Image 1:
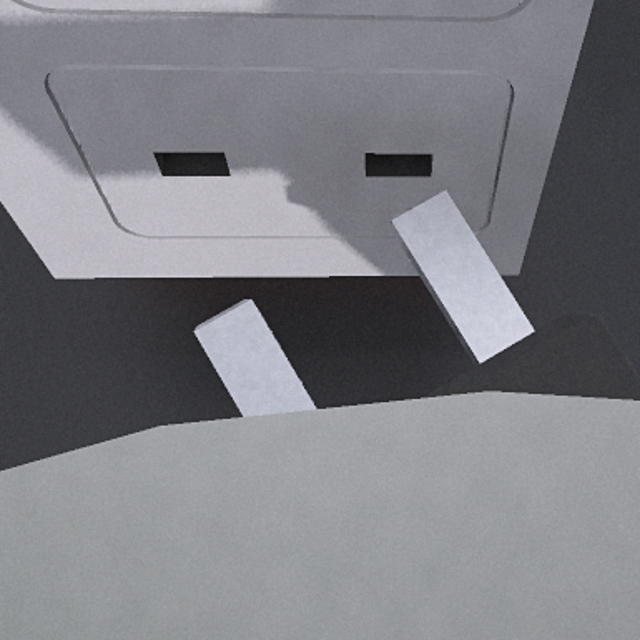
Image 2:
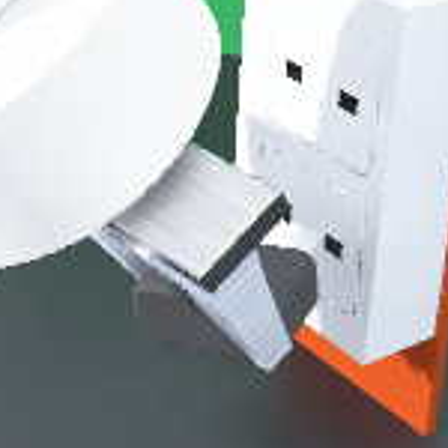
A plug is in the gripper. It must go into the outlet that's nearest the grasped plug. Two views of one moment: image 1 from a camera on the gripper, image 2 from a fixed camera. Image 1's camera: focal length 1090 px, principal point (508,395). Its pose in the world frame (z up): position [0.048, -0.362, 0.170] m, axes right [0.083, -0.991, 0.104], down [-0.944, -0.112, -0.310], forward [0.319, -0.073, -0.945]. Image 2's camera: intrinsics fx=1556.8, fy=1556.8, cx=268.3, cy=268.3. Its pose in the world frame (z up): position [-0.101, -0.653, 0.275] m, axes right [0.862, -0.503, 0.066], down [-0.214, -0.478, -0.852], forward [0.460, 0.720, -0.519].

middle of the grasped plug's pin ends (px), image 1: (321,261)
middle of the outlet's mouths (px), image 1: (296,164)
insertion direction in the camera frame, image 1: [-0.05, -0.95, 0.31]
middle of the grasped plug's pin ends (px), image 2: (275,229)
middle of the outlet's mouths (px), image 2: (307,229)
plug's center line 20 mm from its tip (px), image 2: (245,269)
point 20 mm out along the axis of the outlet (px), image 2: (249,249)
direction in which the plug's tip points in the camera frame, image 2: [0.38, -0.53, 0.75]
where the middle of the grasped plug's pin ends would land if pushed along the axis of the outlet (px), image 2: (316,216)
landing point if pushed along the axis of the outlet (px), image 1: (321,137)
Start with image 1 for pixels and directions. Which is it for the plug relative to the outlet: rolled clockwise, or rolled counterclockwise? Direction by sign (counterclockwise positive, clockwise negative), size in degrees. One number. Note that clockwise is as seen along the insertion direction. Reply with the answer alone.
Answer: +5.5
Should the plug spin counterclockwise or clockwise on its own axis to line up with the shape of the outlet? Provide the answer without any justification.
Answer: clockwise
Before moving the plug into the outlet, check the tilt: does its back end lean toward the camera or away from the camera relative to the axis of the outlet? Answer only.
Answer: away
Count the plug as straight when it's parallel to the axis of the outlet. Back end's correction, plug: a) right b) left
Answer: b
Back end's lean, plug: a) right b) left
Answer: a
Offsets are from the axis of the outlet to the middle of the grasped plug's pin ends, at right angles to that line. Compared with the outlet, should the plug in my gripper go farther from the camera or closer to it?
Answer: It should go farther from the camera.
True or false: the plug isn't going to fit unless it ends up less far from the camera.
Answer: False
